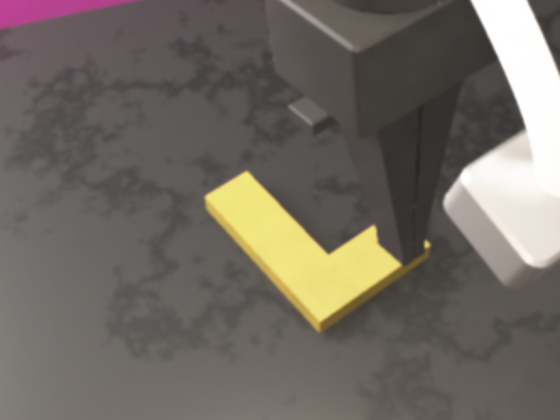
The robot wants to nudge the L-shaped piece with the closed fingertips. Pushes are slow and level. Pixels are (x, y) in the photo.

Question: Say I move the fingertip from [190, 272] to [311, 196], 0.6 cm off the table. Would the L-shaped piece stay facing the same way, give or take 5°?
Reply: No.
